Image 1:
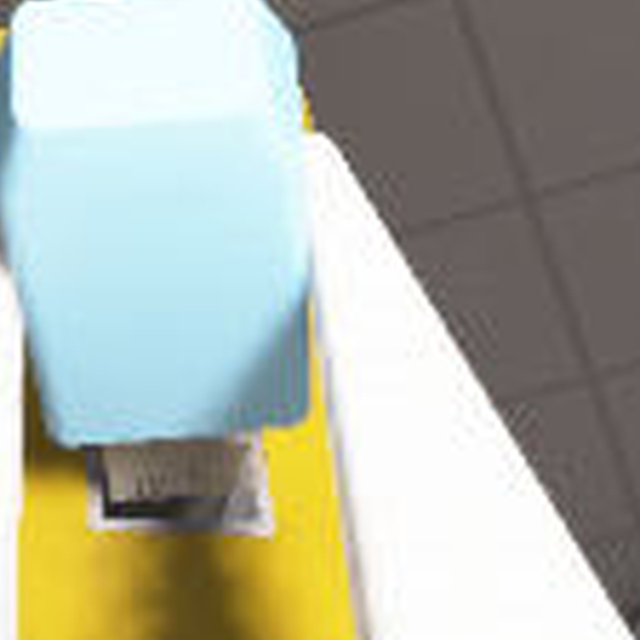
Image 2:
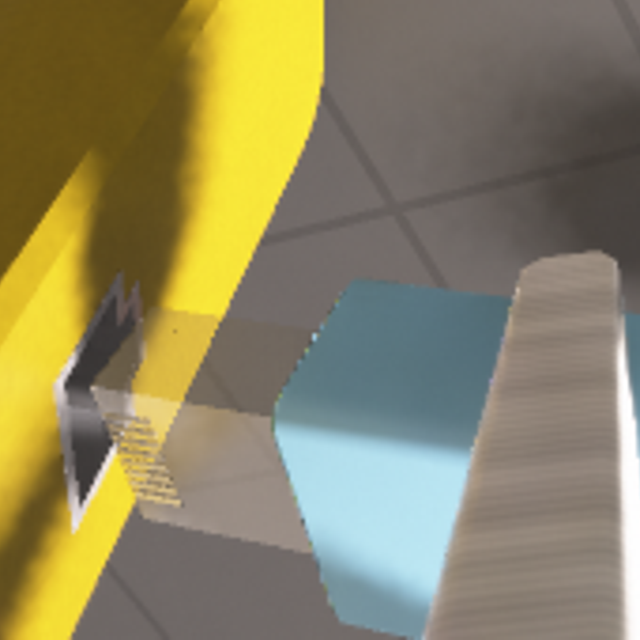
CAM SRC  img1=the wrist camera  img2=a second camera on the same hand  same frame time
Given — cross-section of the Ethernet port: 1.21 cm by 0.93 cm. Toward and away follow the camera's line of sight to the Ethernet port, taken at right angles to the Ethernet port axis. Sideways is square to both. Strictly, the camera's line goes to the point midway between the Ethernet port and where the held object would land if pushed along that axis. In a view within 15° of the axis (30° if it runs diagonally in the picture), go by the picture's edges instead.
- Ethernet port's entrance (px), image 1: (177, 478)
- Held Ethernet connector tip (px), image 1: (186, 454)
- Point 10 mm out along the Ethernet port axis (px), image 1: (203, 399)
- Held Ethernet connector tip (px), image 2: (144, 411)
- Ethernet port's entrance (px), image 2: (96, 400)
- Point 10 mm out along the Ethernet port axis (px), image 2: (243, 429)
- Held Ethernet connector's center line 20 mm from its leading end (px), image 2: (416, 459)
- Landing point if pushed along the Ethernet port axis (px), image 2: (96, 401)
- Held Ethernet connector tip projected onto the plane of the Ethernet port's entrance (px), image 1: (178, 479)
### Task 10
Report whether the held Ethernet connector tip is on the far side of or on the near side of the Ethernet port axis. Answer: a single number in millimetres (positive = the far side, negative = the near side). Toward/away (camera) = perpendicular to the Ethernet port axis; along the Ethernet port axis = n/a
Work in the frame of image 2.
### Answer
0.0
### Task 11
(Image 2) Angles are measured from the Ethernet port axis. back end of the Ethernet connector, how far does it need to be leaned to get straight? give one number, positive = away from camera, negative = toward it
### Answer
+18°
